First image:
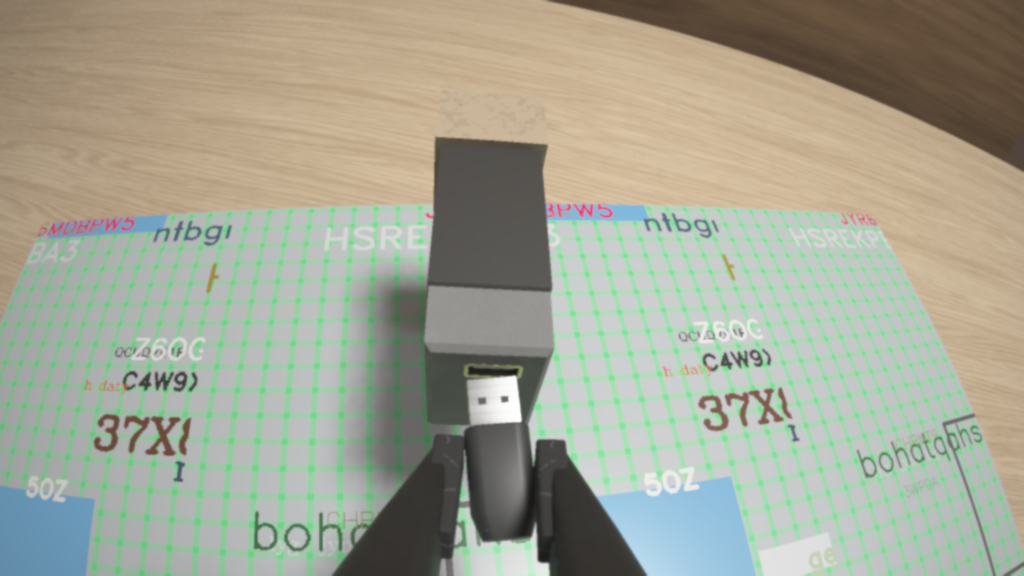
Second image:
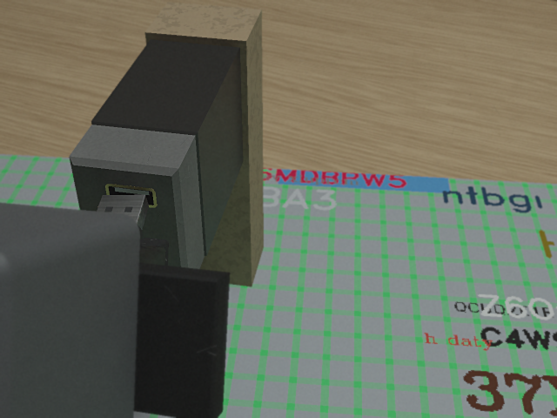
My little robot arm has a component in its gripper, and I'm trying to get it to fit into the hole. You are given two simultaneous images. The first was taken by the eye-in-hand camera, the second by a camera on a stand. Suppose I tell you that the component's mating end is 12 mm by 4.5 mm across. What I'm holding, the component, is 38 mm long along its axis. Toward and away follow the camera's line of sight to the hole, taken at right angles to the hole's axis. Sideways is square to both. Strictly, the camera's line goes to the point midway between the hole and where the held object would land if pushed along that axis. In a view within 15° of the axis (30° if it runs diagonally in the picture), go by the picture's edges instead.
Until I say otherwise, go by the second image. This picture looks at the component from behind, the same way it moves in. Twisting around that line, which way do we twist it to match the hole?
Clockwise.
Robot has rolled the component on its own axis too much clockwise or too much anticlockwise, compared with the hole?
anticlockwise
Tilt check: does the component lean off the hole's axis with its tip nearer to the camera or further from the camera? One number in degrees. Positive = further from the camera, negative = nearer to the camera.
-3
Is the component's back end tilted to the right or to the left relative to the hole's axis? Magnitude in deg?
Right, 8 degrees
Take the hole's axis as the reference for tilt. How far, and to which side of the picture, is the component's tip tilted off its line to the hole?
8° to the left
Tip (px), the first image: (491, 380)
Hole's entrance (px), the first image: (493, 371)
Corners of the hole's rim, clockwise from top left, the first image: (468, 365), (519, 367), (517, 377), (467, 375)
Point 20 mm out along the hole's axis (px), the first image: (493, 448)
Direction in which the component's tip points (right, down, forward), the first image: [-0.10, -0.86, 0.49]
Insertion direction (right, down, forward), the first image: [-0.02, -0.80, 0.60]
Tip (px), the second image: (125, 200)
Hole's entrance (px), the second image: (131, 195)
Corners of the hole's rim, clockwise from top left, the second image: (108, 185), (152, 191), (154, 205), (110, 200)
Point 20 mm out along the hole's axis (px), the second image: (104, 243)
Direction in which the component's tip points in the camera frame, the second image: [0.08, -0.70, 0.71]
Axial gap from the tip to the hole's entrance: 2.8 mm
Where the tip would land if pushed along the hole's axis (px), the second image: (129, 194)
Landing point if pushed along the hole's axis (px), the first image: (491, 370)
